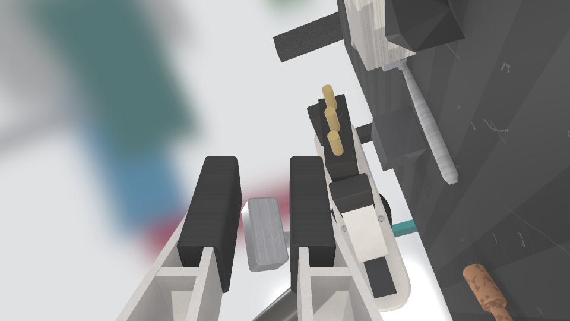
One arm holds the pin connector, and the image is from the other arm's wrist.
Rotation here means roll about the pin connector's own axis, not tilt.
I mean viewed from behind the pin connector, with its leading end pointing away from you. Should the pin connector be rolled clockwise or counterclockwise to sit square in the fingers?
Clockwise
